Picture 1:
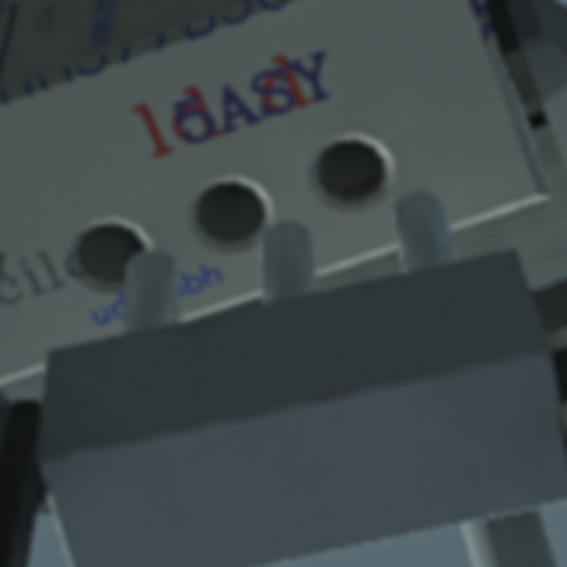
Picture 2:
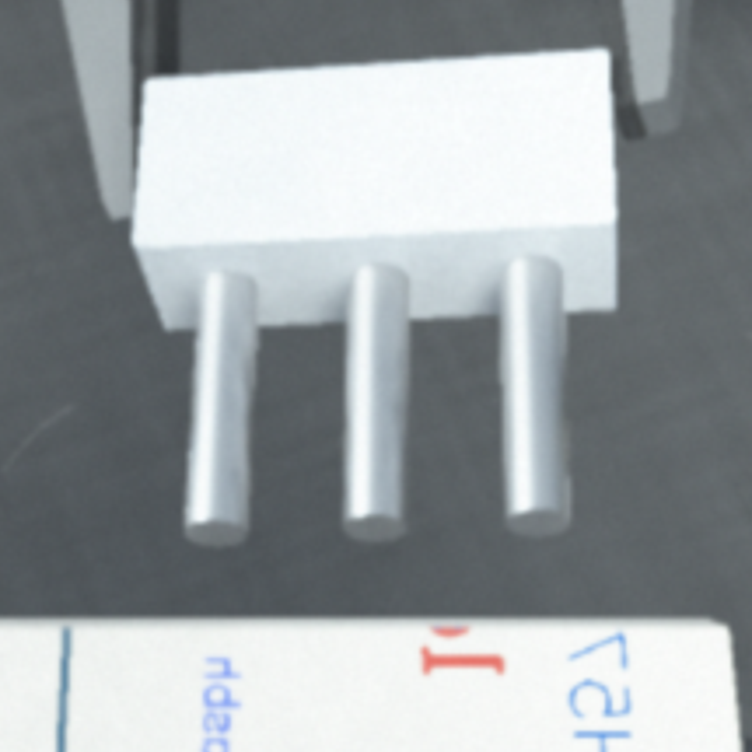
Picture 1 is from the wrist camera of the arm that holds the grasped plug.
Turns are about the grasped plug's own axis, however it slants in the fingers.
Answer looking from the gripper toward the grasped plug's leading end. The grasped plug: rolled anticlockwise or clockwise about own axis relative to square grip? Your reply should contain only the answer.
Anticlockwise
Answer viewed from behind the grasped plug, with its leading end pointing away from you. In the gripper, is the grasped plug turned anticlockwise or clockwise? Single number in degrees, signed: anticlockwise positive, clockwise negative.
11
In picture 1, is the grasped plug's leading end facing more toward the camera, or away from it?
Away
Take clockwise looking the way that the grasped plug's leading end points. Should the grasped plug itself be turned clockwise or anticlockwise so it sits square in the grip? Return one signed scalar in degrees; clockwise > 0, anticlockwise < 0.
11
